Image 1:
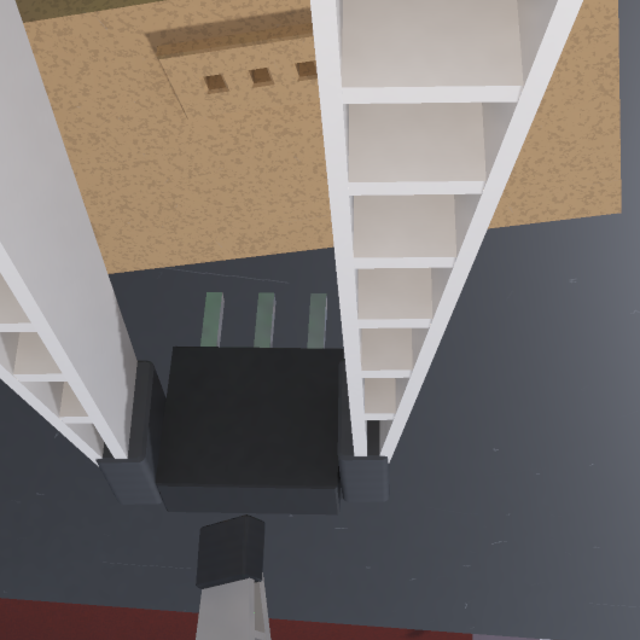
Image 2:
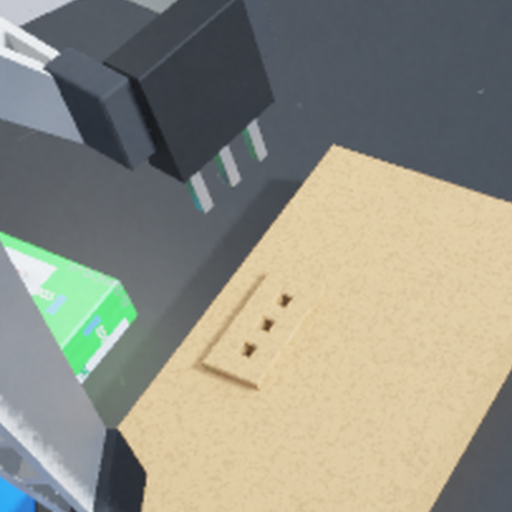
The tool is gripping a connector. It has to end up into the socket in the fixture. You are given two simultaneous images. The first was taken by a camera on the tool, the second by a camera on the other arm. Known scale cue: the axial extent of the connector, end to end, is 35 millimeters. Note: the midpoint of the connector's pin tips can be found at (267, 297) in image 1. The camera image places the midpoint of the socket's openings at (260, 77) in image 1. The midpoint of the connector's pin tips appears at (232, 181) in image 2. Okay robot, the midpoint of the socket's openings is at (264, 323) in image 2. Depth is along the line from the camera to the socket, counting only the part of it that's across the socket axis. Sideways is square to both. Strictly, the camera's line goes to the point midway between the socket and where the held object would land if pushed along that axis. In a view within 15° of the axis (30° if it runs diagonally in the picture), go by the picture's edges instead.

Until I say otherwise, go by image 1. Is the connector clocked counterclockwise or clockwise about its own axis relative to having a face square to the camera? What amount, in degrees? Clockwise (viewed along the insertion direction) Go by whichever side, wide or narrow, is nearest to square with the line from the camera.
counterclockwise, 9°

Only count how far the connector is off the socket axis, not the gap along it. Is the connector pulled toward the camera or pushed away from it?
pushed

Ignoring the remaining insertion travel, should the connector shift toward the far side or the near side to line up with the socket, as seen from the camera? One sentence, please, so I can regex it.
It should shift toward the near side.

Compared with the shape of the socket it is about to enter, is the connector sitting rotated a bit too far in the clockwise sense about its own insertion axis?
Yes

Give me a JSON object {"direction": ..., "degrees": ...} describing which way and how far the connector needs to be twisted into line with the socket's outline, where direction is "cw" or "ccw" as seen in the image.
{"direction": "ccw", "degrees": 10}

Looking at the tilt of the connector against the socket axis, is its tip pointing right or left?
right

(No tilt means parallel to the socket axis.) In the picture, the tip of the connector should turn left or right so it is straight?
left

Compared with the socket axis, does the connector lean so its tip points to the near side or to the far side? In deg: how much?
far side, 1°
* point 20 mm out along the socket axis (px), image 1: (254, 171)
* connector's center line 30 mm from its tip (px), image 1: (252, 470)
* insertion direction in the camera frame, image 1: [-0.01, -0.90, 0.44]
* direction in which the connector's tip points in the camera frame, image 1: [0.02, -0.88, 0.47]
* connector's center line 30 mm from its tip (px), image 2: (181, 51)
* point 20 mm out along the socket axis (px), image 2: (244, 265)
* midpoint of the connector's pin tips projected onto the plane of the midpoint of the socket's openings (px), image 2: (278, 319)
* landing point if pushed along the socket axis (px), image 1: (277, 85)

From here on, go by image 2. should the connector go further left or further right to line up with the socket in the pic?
further left

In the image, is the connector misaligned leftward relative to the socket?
No
